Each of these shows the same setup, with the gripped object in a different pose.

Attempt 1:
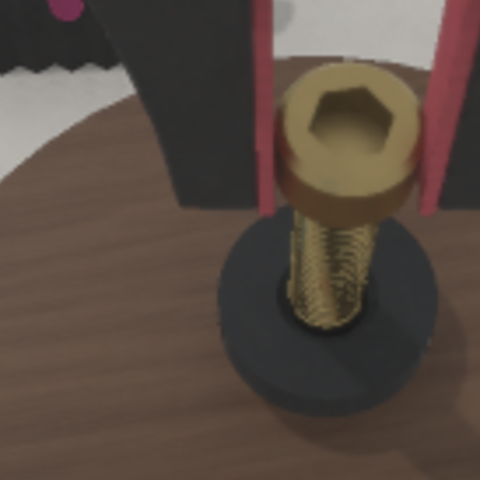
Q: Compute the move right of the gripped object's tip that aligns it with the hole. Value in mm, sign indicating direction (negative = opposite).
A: 0.3
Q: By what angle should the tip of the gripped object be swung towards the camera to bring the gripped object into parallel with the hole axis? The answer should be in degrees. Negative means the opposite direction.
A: 1
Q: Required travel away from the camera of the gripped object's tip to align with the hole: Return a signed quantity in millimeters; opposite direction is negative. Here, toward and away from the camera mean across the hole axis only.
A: 0.3
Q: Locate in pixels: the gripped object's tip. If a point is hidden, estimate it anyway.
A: (325, 295)
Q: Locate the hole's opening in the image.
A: (327, 295)
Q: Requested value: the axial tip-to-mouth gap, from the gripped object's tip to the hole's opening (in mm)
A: 0.7 mm

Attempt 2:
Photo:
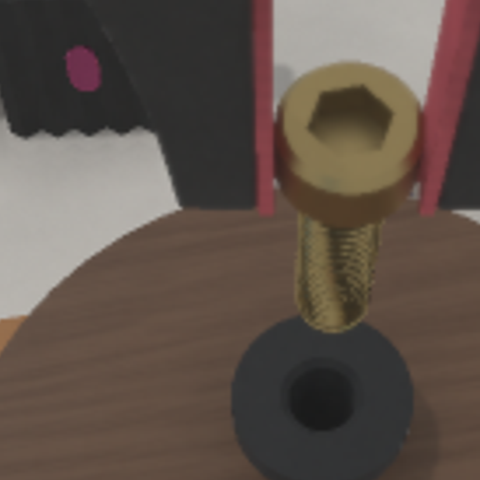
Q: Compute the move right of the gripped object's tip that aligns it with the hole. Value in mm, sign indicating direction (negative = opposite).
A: 0.0
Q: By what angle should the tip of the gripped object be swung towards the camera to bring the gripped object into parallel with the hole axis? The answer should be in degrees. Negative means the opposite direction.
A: 0
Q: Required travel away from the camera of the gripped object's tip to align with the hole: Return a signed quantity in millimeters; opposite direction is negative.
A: 0.0
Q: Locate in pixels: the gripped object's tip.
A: (332, 300)
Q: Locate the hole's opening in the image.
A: (322, 396)
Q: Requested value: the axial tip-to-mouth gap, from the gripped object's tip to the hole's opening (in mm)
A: 28.5 mm

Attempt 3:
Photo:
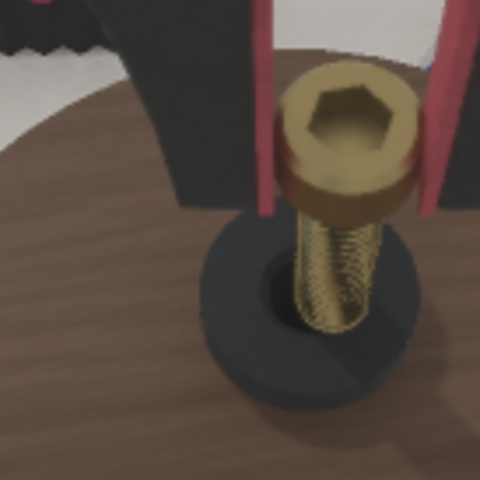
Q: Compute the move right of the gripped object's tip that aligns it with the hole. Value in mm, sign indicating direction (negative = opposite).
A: -2.5
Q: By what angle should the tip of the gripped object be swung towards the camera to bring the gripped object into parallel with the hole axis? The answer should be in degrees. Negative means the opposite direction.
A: 0
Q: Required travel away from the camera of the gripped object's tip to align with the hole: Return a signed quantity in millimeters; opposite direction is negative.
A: 1.0
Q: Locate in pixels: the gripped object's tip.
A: (332, 300)
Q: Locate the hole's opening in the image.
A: (310, 290)
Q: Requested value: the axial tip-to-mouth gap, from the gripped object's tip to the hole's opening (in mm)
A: 0.5 mm

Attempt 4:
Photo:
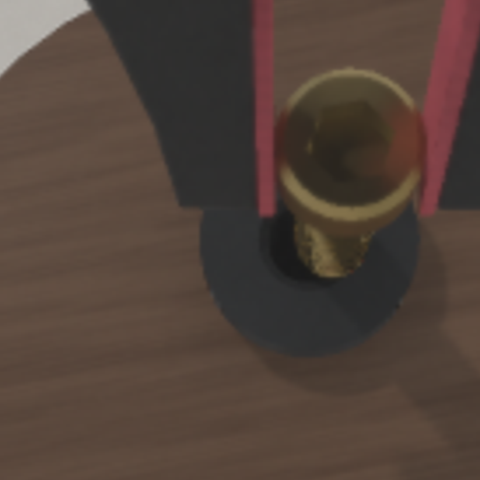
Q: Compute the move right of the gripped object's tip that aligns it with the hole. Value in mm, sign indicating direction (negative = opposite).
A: -2.4
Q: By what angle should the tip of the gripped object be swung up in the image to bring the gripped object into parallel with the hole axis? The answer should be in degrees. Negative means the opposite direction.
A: 0
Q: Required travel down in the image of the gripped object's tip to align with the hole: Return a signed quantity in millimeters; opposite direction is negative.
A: -0.3
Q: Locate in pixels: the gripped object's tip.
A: (331, 242)
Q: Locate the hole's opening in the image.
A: (309, 240)
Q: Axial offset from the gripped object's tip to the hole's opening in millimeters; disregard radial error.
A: Can't tell exactly from nearly end-on: roughly 0 to 6 mm. A side view would settle it.

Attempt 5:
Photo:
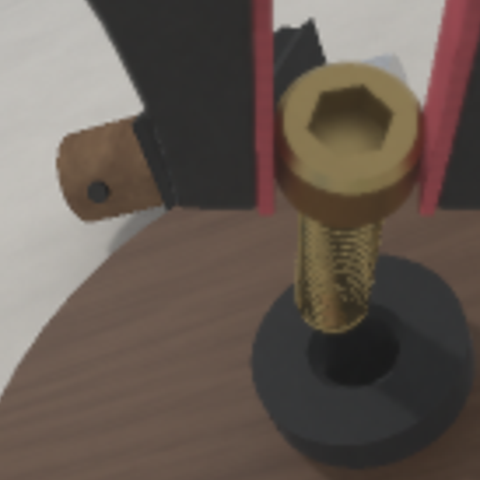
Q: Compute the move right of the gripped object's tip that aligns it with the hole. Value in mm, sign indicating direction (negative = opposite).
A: 0.5
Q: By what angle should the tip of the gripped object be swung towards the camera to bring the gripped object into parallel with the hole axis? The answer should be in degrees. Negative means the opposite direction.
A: 14
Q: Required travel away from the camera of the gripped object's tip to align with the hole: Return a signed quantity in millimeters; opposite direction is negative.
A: -4.5
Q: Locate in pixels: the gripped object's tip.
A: (332, 300)
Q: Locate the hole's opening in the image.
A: (356, 346)
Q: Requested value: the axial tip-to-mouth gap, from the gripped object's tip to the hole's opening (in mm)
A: 3.3 mm

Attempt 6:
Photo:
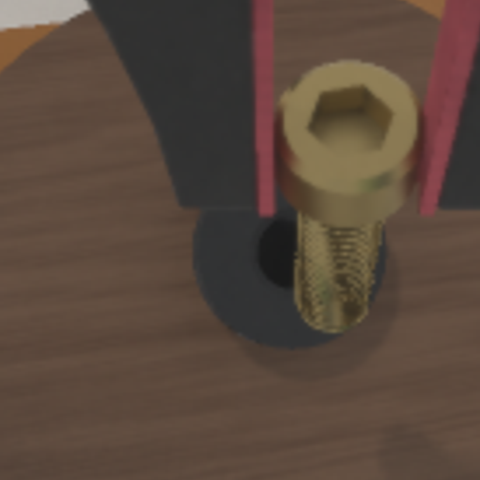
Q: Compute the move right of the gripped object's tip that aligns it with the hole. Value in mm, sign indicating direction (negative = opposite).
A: 0.3
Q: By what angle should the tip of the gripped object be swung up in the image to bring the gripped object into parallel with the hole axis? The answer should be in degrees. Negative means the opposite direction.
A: 27
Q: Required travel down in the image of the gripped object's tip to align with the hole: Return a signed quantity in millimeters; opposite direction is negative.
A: -5.3
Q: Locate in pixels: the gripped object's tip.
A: (332, 300)
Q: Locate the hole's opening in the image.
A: (293, 252)
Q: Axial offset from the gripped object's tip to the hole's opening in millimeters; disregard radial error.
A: Can't tell exactly from nearly end-on: roughly 12 to 28 mm. A side view would settle it.

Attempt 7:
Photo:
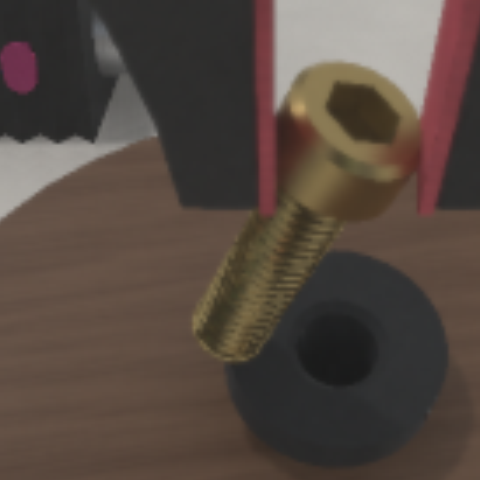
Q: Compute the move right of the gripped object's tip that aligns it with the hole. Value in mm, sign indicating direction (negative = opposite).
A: 11.9
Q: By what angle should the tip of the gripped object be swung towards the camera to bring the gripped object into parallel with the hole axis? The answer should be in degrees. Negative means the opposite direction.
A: -9
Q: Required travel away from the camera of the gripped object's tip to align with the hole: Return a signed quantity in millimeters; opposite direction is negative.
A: 2.6
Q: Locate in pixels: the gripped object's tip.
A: (226, 331)
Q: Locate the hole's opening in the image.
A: (338, 345)
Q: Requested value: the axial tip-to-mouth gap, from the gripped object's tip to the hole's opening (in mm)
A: 2.4 mm
